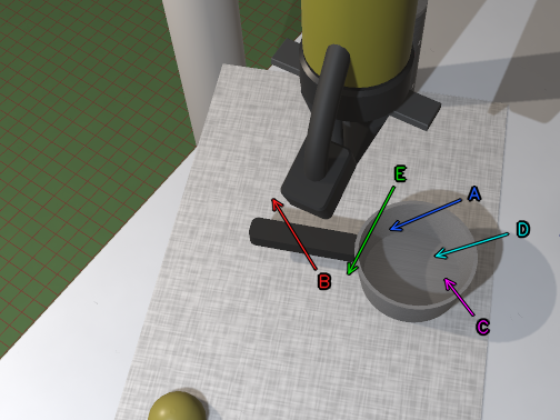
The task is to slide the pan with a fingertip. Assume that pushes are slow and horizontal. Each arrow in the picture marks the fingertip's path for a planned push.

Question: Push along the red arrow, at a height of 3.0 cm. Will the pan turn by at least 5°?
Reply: Yes.
